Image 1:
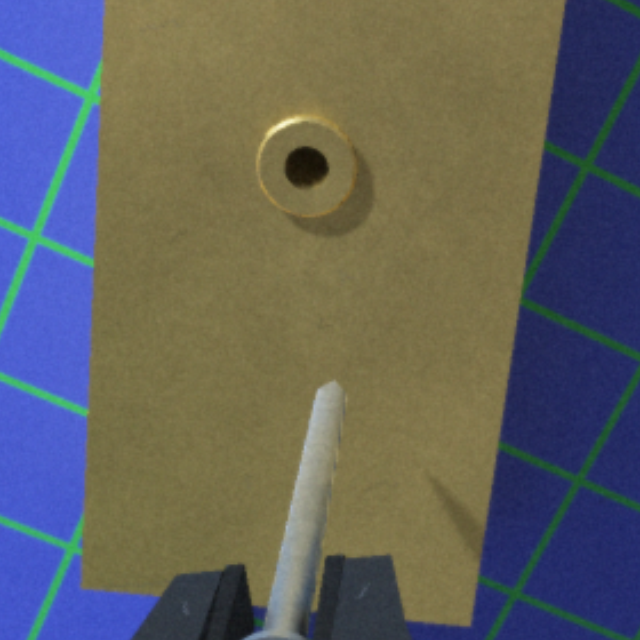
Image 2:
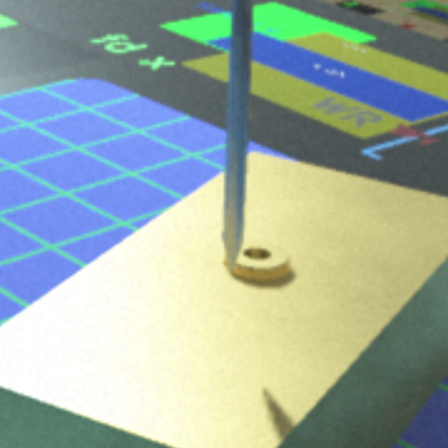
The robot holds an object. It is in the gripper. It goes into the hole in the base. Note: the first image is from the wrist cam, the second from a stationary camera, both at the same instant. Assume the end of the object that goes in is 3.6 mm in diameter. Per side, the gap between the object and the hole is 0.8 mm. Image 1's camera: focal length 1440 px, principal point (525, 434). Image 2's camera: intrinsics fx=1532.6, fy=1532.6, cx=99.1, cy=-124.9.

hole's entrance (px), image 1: (306, 168)
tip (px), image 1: (334, 382)
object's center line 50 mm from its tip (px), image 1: (295, 579)
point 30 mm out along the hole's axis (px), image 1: (283, 230)
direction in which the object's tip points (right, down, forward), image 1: [-0.06, -0.37, 0.93]
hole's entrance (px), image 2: (257, 253)
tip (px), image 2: (231, 270)
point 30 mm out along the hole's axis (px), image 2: (266, 93)
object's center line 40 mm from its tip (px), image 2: (241, 33)
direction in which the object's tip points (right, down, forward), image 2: [-0.02, 0.98, 0.19]
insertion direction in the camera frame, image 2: [-0.03, 0.98, 0.19]
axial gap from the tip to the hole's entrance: 0.76 cm
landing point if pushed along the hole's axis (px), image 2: (229, 314)
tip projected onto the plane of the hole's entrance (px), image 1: (337, 362)

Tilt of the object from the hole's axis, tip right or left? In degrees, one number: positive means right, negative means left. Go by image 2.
0.6

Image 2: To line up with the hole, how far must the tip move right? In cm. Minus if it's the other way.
0.41

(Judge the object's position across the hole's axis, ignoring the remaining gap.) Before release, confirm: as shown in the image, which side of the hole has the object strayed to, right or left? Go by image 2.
Left

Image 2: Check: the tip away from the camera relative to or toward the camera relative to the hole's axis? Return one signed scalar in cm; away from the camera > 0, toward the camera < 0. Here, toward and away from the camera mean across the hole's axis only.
-2.38

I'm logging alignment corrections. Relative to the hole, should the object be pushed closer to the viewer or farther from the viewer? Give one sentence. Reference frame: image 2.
It should be pushed farther from the viewer.

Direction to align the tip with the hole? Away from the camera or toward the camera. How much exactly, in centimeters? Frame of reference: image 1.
toward, 2.24 cm

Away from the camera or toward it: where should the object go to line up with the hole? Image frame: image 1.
Toward it
